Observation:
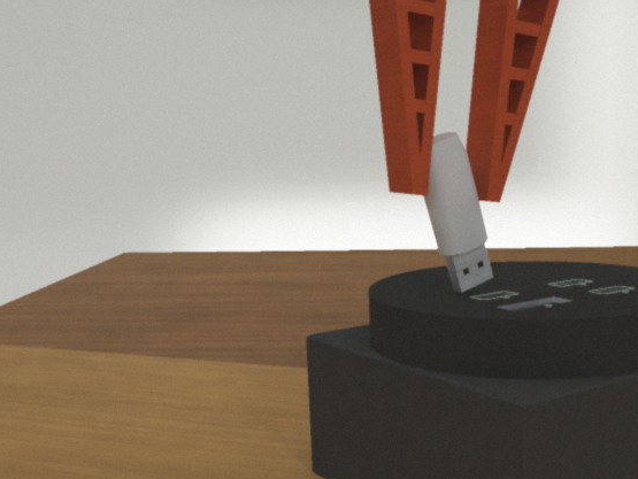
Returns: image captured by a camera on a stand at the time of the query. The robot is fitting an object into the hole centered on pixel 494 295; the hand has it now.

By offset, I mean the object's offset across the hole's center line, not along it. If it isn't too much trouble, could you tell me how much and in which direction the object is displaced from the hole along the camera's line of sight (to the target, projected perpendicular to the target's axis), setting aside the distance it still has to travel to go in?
3.7 mm away from the camera
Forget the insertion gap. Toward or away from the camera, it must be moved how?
Toward the camera
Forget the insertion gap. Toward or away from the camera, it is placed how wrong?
Too far away from the camera
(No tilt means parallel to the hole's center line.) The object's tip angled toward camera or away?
away
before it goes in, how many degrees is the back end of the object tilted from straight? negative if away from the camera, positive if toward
+11.0°
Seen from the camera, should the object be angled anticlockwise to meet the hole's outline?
Yes
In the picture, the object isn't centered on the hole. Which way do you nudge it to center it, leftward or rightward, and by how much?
Rightward, 6.1 mm
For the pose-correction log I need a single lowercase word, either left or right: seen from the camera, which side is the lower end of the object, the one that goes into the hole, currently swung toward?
right
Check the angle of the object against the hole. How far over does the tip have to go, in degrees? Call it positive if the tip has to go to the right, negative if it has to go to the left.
-13.0°
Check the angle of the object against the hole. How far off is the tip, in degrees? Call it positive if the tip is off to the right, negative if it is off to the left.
+13.0°
